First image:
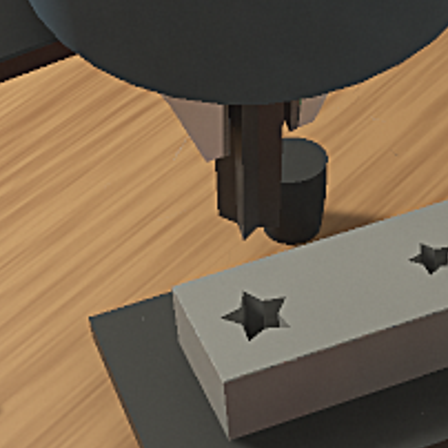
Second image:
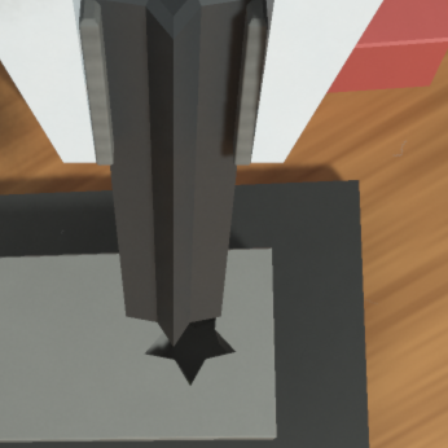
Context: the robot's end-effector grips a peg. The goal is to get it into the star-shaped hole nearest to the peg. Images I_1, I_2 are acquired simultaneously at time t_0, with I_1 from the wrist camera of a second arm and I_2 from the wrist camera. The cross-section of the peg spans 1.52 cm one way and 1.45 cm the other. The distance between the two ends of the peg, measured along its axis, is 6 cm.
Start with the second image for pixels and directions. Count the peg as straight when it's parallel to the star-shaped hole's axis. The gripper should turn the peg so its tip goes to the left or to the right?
So the tip goes to the right.
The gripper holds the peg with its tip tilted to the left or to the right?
The tip is tilted to the left.
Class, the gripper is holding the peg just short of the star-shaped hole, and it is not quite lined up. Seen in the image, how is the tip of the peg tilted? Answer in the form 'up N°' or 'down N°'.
down 20.5°
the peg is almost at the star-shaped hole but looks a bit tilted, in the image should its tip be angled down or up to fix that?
its tip should be angled up.
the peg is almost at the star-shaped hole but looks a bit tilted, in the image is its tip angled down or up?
its tip is angled down.
